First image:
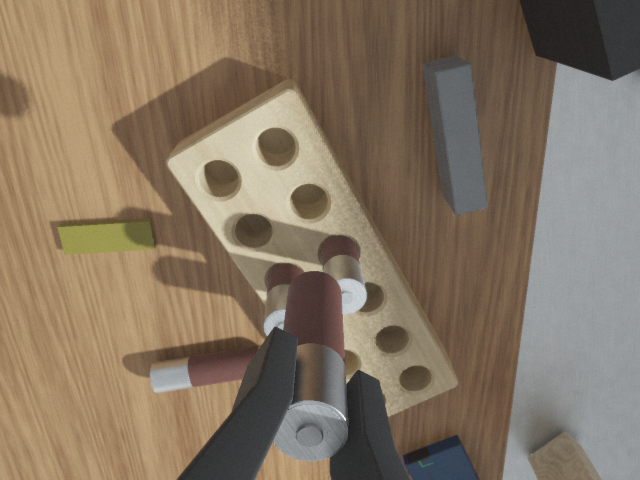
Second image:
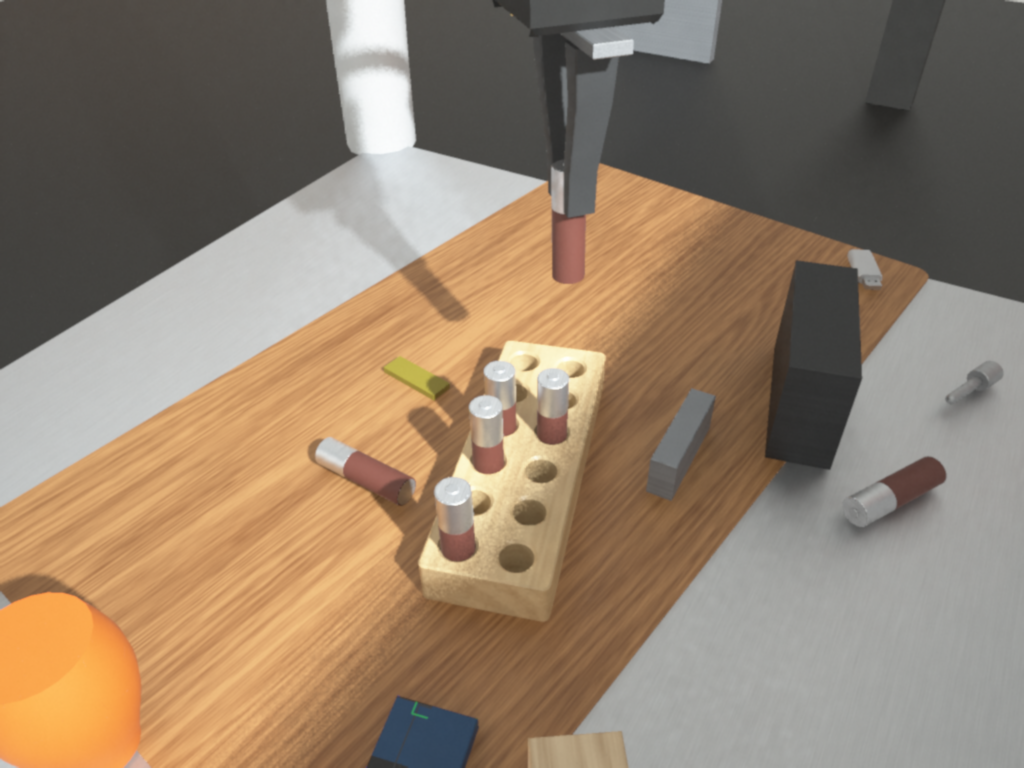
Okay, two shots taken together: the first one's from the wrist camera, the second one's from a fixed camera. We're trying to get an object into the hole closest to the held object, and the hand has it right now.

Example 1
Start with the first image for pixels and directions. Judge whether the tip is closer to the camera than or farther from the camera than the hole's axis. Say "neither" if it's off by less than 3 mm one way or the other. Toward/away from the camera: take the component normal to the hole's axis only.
neither

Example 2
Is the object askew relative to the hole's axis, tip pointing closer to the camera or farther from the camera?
Farther

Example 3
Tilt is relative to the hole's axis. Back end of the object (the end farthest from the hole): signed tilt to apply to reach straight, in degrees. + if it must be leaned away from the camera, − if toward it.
1.6°
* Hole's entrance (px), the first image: (308, 203)
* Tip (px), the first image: (314, 294)
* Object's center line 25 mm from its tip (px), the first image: (313, 335)
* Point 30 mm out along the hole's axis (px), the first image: (310, 228)
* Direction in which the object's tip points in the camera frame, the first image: [0.01, -0.40, 0.91]
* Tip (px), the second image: (568, 276)
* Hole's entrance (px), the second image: (561, 398)
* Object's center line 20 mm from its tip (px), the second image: (568, 244)
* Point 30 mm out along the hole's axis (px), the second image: (562, 361)
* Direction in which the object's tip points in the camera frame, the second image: [0.04, 0.79, 0.61]
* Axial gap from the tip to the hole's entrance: 89.9 mm
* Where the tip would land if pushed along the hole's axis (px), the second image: (564, 396)
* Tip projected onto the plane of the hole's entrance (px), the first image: (308, 198)
